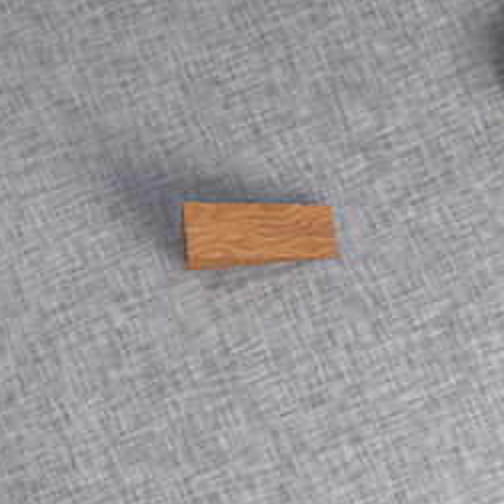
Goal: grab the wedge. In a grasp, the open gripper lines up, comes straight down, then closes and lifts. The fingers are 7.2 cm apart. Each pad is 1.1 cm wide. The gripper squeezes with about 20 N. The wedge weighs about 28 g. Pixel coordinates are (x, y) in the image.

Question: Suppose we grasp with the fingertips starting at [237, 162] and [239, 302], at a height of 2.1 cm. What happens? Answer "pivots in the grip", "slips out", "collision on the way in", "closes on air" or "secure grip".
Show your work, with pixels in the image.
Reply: Way in: clear.
The fingers overlap it by 0.9 cm from their tips.
Width at the pads: 2.8 cm
Once gripped, the pads press on it about 5° from head-on.
Weight: about 28 g
Center of mass: [239, 235], 0.2 cm horizontally from the middle of where it's gripped
The pads can hold that.
Answer: secure grip
